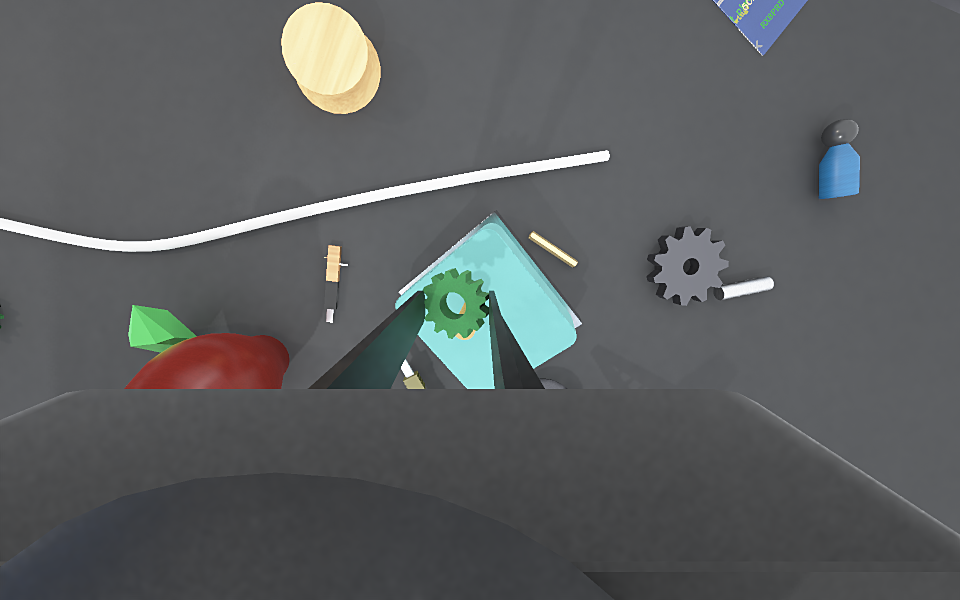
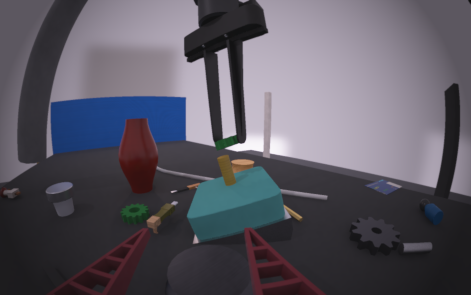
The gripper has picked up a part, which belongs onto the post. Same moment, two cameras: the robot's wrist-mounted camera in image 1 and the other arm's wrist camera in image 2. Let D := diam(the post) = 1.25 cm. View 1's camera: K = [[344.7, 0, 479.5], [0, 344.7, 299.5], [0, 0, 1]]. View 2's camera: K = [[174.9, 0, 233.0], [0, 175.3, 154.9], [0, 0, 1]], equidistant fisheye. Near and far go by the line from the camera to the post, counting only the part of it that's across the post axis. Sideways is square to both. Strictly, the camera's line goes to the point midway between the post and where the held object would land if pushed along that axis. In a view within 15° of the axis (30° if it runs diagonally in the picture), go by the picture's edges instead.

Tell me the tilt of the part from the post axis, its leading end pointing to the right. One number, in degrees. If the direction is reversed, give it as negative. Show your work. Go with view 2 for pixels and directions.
Leading end at [230, 145]
10 mm back along its center line: [228, 137]
If it were straight, that would be at [228, 137]
The difference has a component of 0.3 px to the left
At about 0.88 px/mm, that's 0.3 / 0.88 = 0.3 mm
Its tail end leans asin(0.3 / 10) = 2° that way, so its leading end points to the right
Final answer: 2

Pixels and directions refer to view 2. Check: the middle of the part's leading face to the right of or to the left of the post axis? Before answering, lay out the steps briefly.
Leading end at [230, 145], post at [222, 156]
Gap along the axis ≈ 6.5 mm
Pushed straight on, it lands at [232, 151]
Its miss has a component of 10.8 px to the right
Scale that way ≈ 0.91 px/mm
Offset = 10.8 / 0.91 = 11.9 mm
Final answer: right

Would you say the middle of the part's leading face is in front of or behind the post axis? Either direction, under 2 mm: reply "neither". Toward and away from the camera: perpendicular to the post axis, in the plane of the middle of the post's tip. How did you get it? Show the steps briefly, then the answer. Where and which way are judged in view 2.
View 2: leading end at [230, 145], post at [222, 156]
View 1: leading end at [459, 301], post at [463, 329]
Let g be the gap along the axis, d the offset away from view 2's camera, and s the offset to the right in view 2
s ≈ 12.0 mm
In view 2 it looks 9.1 mm out along the axis: 0.98 g + 0.19 d - 0.01 s = 9.1
In view 1 it looks -7.8 mm across the axis (right is positive): -0.89 d + 0.45 s = -7.8
Solving: g = 6.5 mm, d = 14.8 mm
Final answer: behind

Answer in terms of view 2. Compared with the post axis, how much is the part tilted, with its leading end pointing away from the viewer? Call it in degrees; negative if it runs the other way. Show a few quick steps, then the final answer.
If it were straight, the part would be seen about 82° from end-on
It's seen about 92° from end-on
Its tail end leans 92 - 82 = 10° away from the viewer, so its leading end points toward the viewer
Final answer: -10
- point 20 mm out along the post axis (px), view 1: [456, 347]
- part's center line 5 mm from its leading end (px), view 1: [455, 303]
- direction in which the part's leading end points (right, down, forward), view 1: [0.28, -0.24, 0.93]
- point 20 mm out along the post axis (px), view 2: [217, 138]
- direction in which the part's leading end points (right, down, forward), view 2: [0.32, 0.95, 0.02]
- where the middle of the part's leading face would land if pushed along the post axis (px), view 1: [461, 296]

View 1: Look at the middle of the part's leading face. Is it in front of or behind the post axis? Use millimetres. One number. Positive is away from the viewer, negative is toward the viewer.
-16.9
